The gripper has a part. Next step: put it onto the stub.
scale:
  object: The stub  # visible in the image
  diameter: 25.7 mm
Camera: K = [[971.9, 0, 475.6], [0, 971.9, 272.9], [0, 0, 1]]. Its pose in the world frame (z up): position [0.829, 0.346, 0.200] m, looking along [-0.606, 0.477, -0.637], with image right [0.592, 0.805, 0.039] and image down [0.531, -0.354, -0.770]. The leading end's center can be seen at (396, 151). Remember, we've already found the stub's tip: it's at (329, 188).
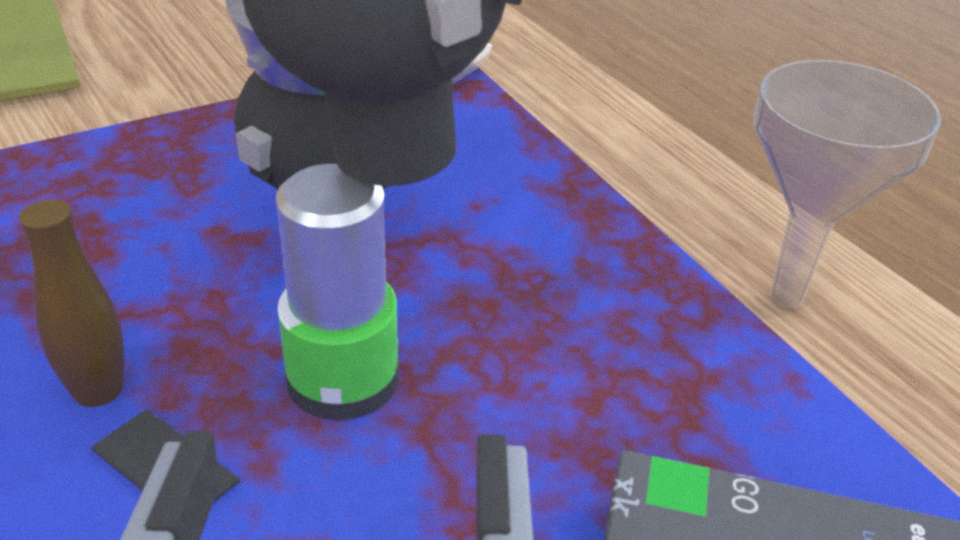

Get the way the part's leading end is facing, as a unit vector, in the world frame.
[0.03, 0.08, -1.00]

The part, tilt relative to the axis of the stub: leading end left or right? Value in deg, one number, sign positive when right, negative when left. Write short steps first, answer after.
Leading end at (396, 151)
30 mm back along its center line: (383, 40)
If it were straight, that would be at (394, 39)
The difference has a component of 11.1 px left
At about 4.42 px/mm, that's 11.1 / 4.42 = 2.5 mm
Its back end leans asin(2.5 / 30) = 5° that way, so its leading end points right
So: 5

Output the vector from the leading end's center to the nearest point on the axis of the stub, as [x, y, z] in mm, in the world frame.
[-0.3, -18.8, 0.0]

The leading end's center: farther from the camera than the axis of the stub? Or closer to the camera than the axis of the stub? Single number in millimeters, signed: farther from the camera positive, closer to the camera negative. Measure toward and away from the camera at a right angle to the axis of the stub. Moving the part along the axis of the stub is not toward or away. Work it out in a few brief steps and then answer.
Leading end at (396, 151), stub at (329, 188)
Gap along the axis ≈ 4.2 mm
Pushed straight on, it lands at (396, 165)
Its miss has a component of 20.9 px farther from the camera
Scale that way ≈ 2.29 px/mm
Offset = 20.9 / 2.29 = 9.1 mm
So: 9.1

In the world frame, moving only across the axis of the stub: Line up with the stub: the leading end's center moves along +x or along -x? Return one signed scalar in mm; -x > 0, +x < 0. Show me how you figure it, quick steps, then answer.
Move right ≈ -16.4 mm, along [0.50, 0.87, 0.00]
Move farther from the camera ≈ -9.1 mm, along [-0.87, 0.50, 0.00]
x: -16.4 × 0.5 + -9.1 × -0.87 = -0.3 mm
So: 0.3

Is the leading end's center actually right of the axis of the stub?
yes

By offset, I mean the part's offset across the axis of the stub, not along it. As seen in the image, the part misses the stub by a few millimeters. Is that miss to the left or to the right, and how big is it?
To the right, 16.4 mm

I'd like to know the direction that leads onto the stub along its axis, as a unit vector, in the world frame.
[0.00, 0.00, -1.00]
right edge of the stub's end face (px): (374, 187)
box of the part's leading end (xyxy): [335, 118, 456, 187]
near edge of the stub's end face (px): (329, 215)
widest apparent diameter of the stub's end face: 91 px
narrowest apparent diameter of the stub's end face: 51 px
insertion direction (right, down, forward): [-0.04, 0.77, 0.64]
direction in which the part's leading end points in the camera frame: [0.04, 0.75, 0.65]
